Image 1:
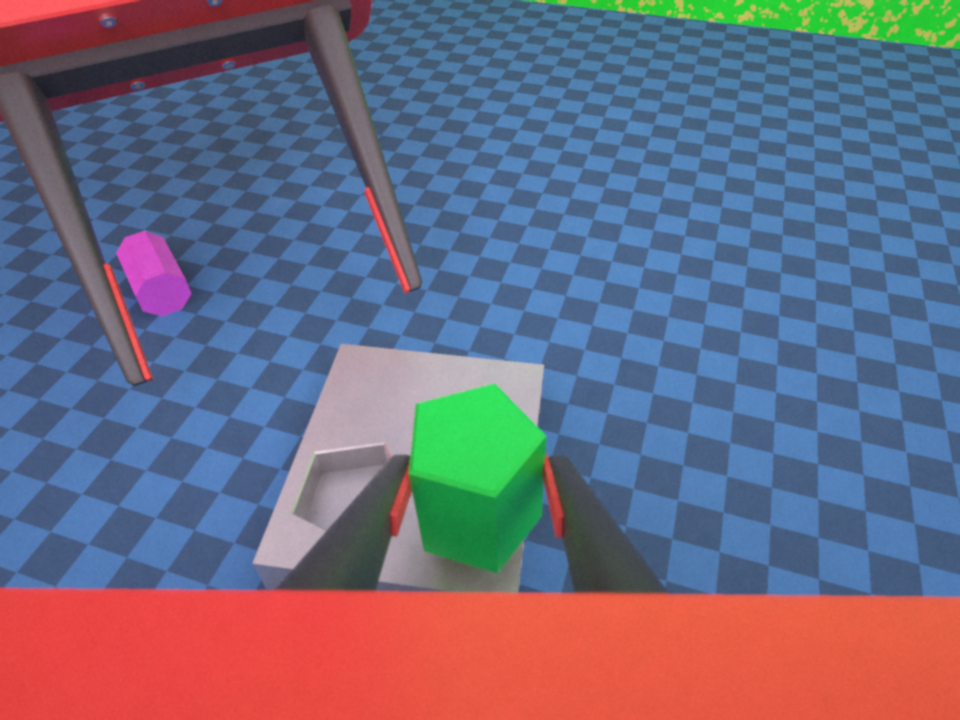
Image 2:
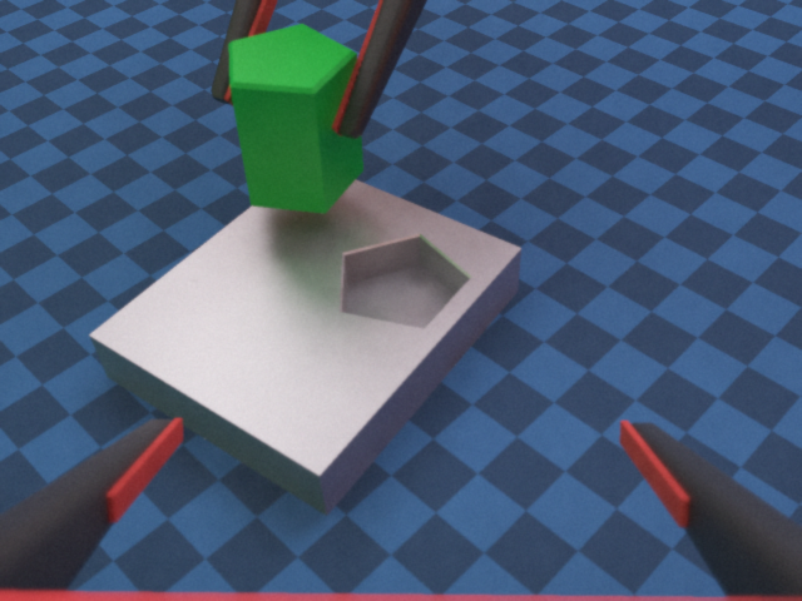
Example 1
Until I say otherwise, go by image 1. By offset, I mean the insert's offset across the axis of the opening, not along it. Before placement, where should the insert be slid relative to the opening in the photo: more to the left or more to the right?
It should be slid more to the left.

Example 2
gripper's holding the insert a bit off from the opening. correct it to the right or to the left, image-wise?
to the left

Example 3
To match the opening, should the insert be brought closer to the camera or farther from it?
Farther

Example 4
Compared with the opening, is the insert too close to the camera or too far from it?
Too close

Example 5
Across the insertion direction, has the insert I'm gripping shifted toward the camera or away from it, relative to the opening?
It has shifted toward the camera.

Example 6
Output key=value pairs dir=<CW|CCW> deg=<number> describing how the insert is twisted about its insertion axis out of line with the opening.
dir=CCW deg=8
